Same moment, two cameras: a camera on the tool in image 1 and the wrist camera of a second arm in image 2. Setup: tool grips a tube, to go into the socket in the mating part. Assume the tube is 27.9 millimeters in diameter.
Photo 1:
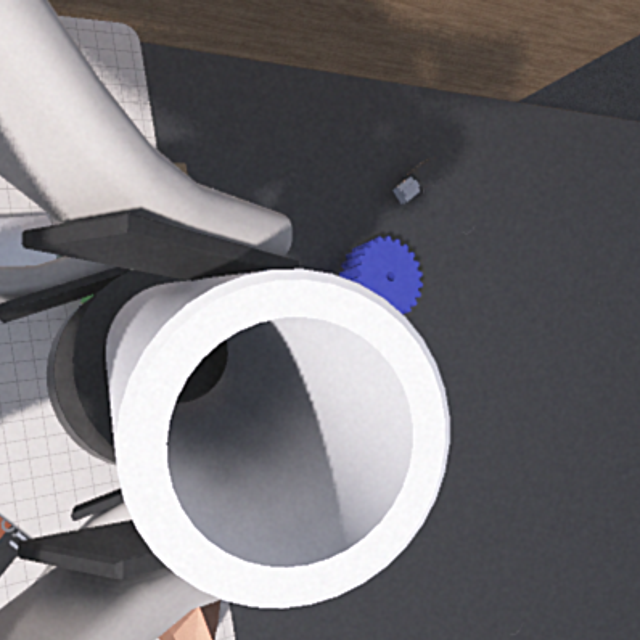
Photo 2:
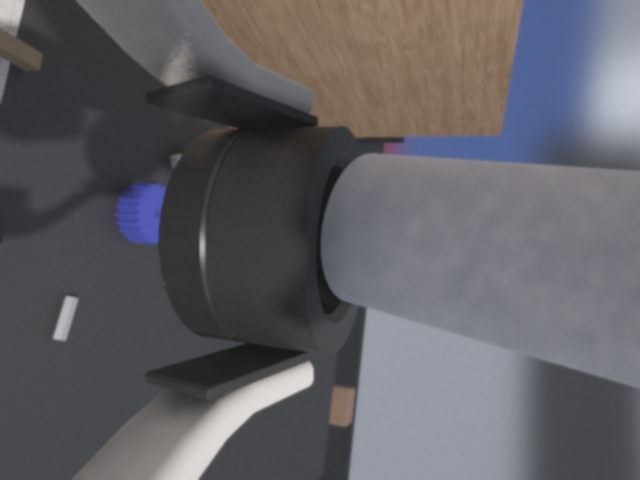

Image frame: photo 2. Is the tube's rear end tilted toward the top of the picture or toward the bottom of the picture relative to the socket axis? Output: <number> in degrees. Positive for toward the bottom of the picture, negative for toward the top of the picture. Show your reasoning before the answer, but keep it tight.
Leading end at x=365, y=229
30 mm back along its center line: x=538, y=260
If it were straight, that would be at x=543, y=237
The difference has a component of 22.1 px toward the bottom of the picture
At about 6.36 px/mm, that's 22.1 / 6.36 = 3.5 mm
Its rear end leans asin(3.5 / 30) = 7° that way, so its leading end points toward the top of the picture
=> 7
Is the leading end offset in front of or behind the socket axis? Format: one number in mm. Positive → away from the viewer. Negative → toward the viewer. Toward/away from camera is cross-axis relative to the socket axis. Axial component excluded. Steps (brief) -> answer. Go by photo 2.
Photo 2: leading end at x=365, y=229, socket at x=343, y=240
Photo 1: leading end at x=177, y=352, socket at x=178, y=365
Let g be the gap along the axis, d the offset away from photo 2's camera, and s the offset downward in photo 2
s ≈ -2.4 mm
In photo 2 it looks 4.1 mm out along the axis: 0.96 g + 0.27 d = 4.1
In photo 1 it looks 0.6 mm out along the axis: 0.36 g + 0.93 d + 0.01 s = 0.6
Solving: g = 4.6 mm, d = -1.1 mm
=> -1.1
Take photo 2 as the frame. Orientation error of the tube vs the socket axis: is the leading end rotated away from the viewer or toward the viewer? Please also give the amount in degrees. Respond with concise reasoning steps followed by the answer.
If it were straight, the tube would be seen about 77° from end-on
It's seen about 60° from end-on
Its rear end leans 77 - 60 = 17° toward the viewer, so its leading end points away from the viewer
=> Away, 17°
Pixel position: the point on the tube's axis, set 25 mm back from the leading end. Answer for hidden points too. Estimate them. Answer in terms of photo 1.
x=192, y=364
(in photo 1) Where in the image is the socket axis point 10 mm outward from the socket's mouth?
x=196, y=359
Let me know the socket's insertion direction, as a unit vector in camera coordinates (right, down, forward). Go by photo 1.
[-0.49, 0.09, 0.87]
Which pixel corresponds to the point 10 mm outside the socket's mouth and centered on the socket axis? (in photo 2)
x=395, y=243
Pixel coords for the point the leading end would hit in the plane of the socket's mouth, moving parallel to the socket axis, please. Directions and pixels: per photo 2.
x=342, y=227
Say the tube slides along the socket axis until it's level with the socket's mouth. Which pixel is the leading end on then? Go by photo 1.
x=169, y=355
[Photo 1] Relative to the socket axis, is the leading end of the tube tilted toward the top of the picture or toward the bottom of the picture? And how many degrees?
Up, 7°
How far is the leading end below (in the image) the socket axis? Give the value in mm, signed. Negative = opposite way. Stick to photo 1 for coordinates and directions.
-2.5
